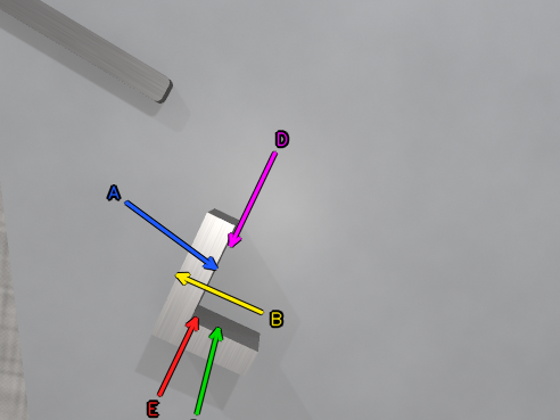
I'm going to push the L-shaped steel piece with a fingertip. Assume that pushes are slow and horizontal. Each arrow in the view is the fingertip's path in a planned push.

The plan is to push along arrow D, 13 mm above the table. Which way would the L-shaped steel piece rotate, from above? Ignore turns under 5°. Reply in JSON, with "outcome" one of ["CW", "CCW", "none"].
{"outcome": "none"}
